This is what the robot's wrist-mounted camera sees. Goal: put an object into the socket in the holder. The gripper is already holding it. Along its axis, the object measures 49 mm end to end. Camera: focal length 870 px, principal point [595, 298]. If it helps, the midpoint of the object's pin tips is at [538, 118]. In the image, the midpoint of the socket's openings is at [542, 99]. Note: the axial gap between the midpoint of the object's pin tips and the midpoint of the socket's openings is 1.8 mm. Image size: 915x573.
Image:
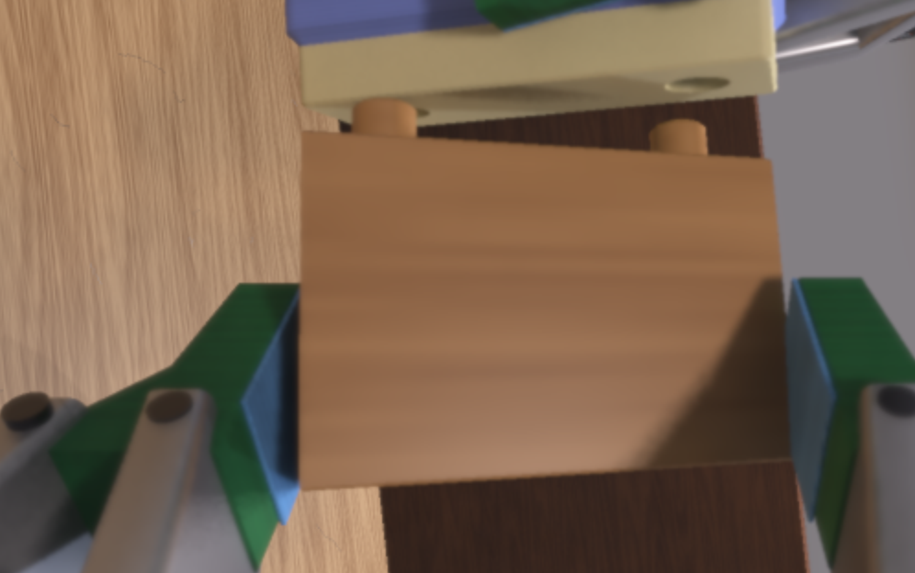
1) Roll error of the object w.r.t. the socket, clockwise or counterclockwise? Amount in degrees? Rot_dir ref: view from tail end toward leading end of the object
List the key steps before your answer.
Across its leading end, its midline runs from [353, 105] to [701, 130]
Matched to the socket, that would run from [375, 142] to [718, 92]
So it's rolled about 32° clockwise
Answer: clockwise, 32°
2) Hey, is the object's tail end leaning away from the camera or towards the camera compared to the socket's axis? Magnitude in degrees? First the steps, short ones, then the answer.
If it were straight, the object would be seen about 79° from end-on
It's seen about 68° from end-on
Its tail end leans 79 - 68 = 11° towards the camera, so its leading end points away from the camera
Answer: towards, 11°
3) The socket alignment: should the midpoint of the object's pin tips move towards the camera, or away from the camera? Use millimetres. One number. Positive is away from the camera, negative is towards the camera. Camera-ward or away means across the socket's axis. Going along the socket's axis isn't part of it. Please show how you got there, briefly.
Leading end at [538, 118], socket at [542, 99]
Gap along the axis ≈ 1.8 mm
Pushed straight in, it lands at [538, 105]
Its miss has a component of 5.6 px away from the camera
Scale that way ≈ 1.57 px/mm
Offset = 5.6 / 1.57 = 3.6 mm
Answer: -3.6
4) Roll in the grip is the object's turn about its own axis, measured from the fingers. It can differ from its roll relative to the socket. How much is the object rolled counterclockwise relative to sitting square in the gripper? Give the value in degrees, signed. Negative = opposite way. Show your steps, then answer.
Across its leading end, its midline runs from [353, 105] to [701, 130]
Square in the fingers, that would run from [360, 128] to [717, 108]
So it's rolled about 19° clockwise
Answer: -19
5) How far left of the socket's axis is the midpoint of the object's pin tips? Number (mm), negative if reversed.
0.7
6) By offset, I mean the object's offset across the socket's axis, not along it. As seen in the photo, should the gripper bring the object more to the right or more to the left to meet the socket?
It should bring it more to the right.
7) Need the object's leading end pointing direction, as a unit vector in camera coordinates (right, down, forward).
[-0.05, -0.98, 0.17]
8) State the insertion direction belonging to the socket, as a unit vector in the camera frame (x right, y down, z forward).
[-0.04, -1.00, -0.01]
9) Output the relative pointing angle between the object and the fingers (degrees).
45°
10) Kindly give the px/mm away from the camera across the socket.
1.6
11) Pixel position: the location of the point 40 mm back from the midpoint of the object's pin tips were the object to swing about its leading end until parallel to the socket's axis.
[551, 404]
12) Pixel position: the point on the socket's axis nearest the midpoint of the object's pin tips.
[543, 113]
